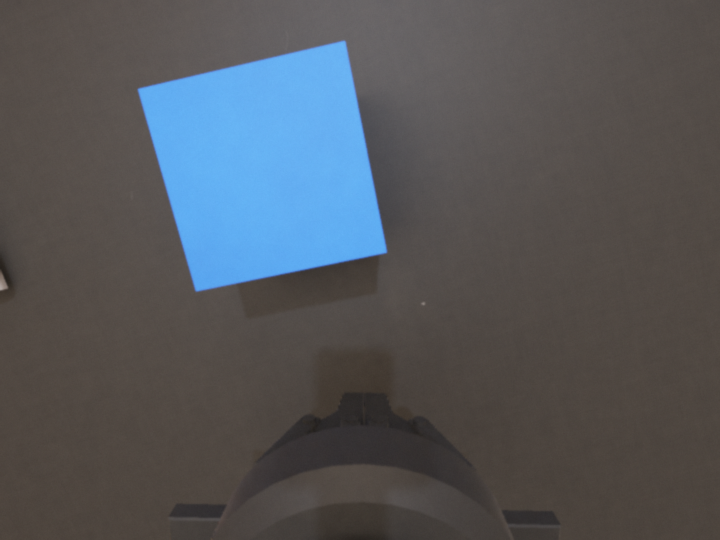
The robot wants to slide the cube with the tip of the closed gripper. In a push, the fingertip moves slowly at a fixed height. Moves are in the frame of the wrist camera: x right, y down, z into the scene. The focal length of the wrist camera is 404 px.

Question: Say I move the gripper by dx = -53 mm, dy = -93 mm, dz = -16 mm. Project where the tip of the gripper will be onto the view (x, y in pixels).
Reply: [230, 195]

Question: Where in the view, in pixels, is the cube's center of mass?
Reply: [286, 177]

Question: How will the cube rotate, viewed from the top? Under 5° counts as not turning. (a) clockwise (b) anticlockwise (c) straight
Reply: a
